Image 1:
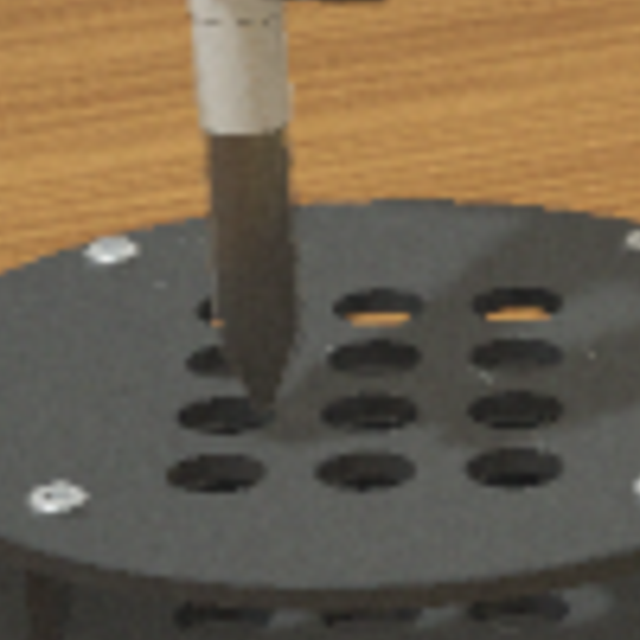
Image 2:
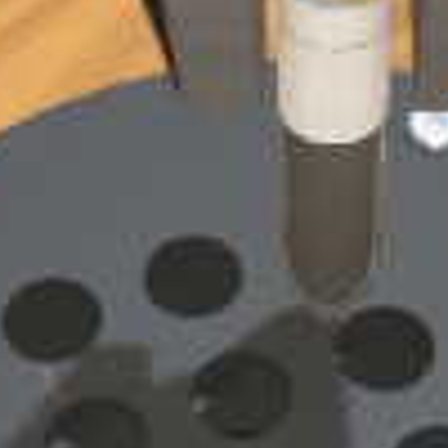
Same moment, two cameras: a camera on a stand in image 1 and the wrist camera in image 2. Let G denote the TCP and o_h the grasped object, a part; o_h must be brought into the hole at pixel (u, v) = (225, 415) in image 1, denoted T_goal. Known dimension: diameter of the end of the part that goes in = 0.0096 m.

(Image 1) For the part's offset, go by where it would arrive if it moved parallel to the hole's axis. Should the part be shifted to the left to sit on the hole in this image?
Yes

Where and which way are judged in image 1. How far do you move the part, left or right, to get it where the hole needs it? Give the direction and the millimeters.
4.2 mm left

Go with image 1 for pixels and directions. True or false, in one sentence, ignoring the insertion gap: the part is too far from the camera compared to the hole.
False, it is not too far from the camera.
